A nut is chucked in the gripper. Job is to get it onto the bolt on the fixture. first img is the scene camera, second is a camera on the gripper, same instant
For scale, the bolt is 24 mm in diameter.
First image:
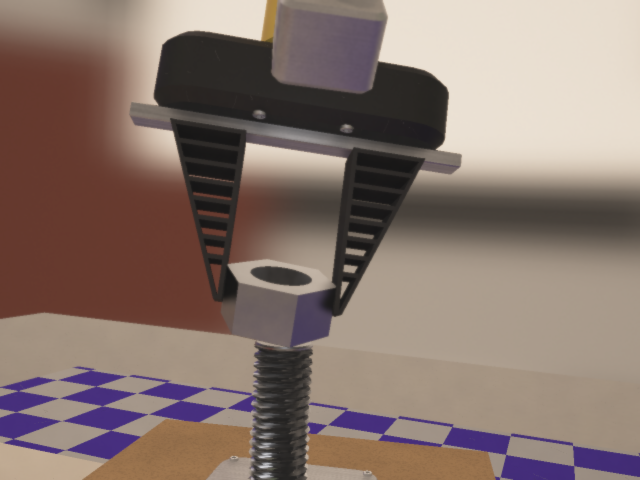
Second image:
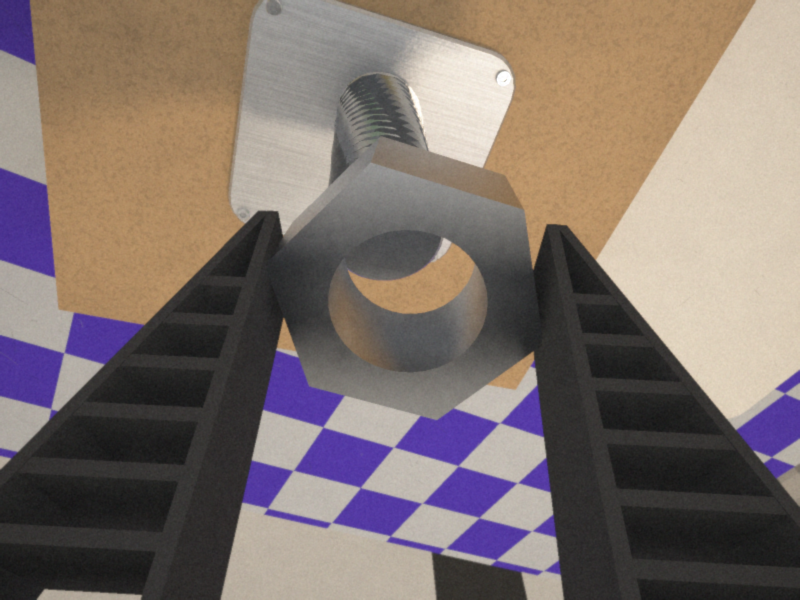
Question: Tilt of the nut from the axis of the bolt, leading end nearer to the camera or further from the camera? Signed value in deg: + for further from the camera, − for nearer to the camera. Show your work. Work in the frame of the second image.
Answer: If it were straight, the nut would be seen about 34° from end-on
It's seen about 22° from end-on
Its tail end leans 34 - 22 = 12° nearer to the camera, so its leading end points further from the camera
Answer: 12

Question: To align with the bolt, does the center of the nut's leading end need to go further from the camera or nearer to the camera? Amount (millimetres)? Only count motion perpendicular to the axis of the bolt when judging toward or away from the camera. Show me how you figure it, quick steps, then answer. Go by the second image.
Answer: The second image: leading end at [410, 255], bolt at [385, 234]
The first image: leading end at [273, 324], bolt at [284, 341]
Let g be the gap along the axis, d the offset away from the second image's camera, and s the offset to the right in the second image
s ≈ 4.3 mm
In the second image it looks 4.1 mm out along the axis: 0.53 g + 0.85 d - 0.03 s = 4.1
In the first image it looks 6.4 mm out along the axis: 0.98 g + 0.18 d - 0.03 s = 6.4
Solving: g = 6.5 mm, d = 0.9 mm
Answer: Nearer, 0.9 mm

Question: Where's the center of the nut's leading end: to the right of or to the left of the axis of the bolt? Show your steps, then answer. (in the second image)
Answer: Leading end at [410, 255], bolt at [385, 234]
Gap along the axis ≈ 6.5 mm
Pushed straight on, it lands at [407, 237]
Its miss has a component of 22.0 px to the right
Scale that way ≈ 5.17 px/mm
Offset = 22.0 / 5.17 = 4.3 mm
Answer: Right

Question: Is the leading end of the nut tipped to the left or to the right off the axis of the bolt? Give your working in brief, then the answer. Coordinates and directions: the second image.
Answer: Leading end at [410, 255]
20 mm back along its center line: [407, 304]
If it were straight, that would be at [418, 327]
The difference has a component of 9.1 px to the left
At about 6.46 px/mm, that's 9.1 / 6.46 = 1.4 mm
Its tail end leans asin(1.4 / 20) = 4° that way, so its leading end points to the right
Answer: Right
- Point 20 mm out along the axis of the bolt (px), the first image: [286, 291]
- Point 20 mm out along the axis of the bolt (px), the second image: [389, 299]
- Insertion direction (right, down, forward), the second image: [-0.05, -0.62, 0.78]
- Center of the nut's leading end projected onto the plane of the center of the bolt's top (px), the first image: [273, 341]

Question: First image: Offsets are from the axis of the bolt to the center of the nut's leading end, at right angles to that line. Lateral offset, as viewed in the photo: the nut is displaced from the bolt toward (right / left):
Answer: Left

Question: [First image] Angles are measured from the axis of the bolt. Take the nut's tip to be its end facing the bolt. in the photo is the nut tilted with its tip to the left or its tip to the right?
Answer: left
